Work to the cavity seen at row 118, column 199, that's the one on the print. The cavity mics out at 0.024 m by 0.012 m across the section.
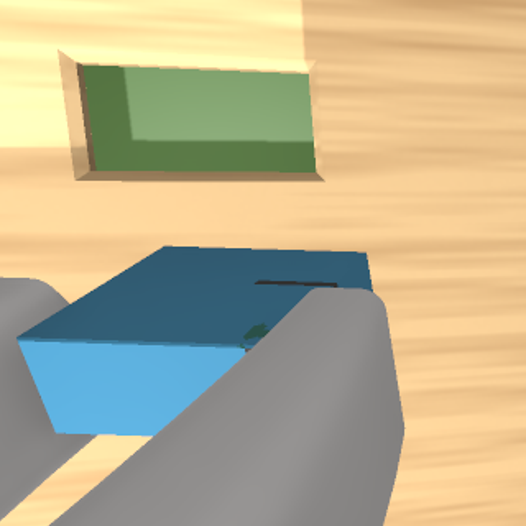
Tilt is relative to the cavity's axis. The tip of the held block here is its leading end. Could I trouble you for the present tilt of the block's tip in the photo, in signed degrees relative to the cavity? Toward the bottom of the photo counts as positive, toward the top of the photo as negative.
-18°
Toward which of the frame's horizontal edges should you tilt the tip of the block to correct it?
Toward the bottom edge
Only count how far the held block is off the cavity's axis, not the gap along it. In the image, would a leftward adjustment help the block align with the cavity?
Yes
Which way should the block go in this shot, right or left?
It should go left.
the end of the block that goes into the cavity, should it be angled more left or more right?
left
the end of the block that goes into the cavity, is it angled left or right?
right
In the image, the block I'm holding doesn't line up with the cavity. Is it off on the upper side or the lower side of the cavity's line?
lower
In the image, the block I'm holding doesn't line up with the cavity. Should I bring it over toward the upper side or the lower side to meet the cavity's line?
upper
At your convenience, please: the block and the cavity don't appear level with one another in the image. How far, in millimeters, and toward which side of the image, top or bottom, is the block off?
Toward the bottom, 19.0 mm
